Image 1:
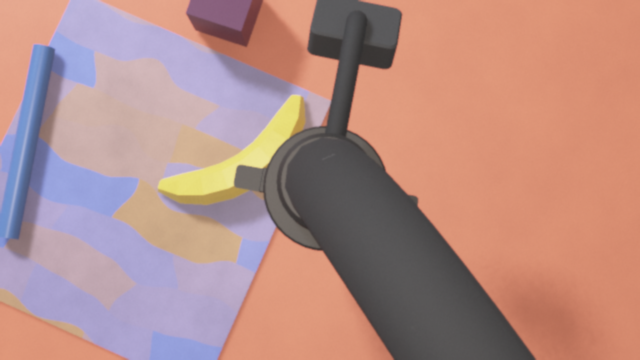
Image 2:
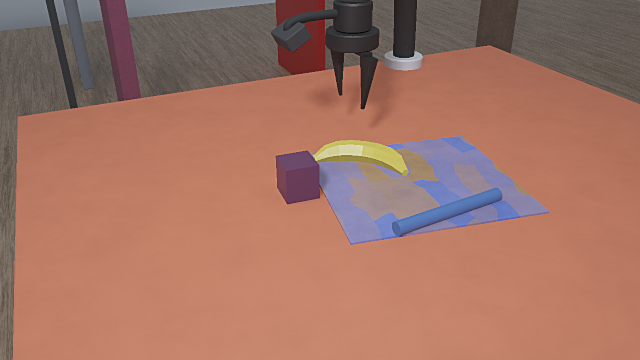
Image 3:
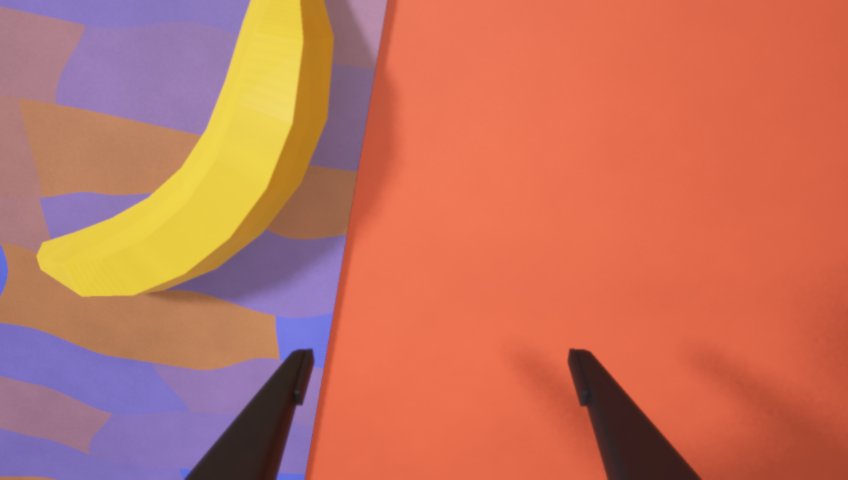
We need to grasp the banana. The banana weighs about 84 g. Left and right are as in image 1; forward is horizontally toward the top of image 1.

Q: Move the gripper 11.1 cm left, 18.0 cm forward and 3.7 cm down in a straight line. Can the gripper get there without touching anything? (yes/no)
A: no
